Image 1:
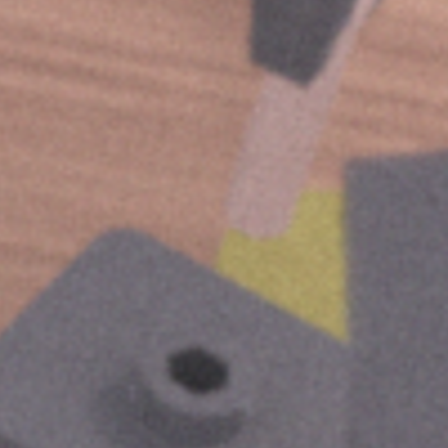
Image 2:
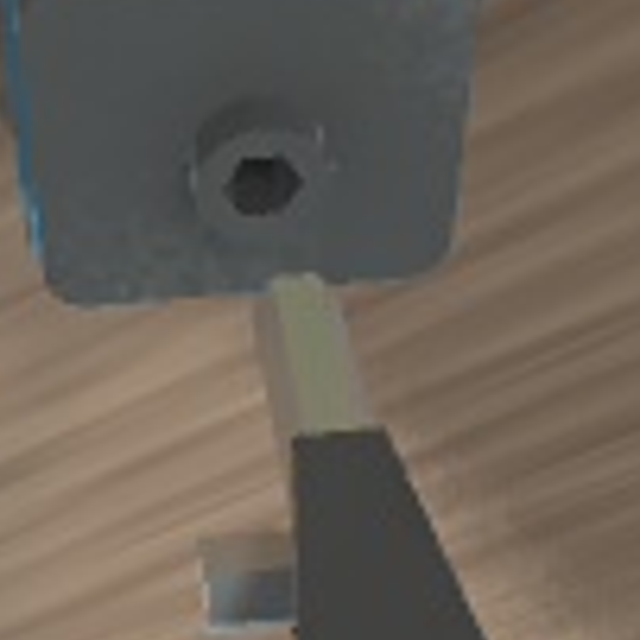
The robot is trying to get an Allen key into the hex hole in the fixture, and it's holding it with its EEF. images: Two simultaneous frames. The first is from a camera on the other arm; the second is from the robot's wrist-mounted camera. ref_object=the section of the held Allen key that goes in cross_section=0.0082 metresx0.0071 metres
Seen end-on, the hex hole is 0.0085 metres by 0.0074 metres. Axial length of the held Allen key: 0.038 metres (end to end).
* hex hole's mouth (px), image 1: (198, 370)
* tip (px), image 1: (254, 220)
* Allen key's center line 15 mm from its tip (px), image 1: (287, 119)
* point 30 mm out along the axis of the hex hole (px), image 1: (254, 188)
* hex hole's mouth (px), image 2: (262, 186)
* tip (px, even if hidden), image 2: (293, 302)
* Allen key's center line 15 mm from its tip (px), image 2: (318, 410)
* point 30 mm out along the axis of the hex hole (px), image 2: (305, 387)
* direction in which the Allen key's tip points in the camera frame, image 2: [0.00, -0.68, 0.74]
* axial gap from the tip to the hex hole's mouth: 22 mm
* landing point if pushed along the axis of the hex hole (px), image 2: (262, 157)
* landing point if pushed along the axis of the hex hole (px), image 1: (212, 353)

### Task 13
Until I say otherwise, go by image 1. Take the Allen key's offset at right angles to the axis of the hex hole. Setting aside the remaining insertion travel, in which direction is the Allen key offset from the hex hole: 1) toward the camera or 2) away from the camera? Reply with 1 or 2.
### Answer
2

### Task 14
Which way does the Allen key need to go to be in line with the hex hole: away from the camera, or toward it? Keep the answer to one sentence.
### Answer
It needs to go toward the camera.

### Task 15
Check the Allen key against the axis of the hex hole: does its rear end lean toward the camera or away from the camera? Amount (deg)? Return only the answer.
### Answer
away, 3 degrees

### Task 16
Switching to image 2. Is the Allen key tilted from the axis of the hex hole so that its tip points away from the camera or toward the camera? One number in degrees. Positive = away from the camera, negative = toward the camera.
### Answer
+3
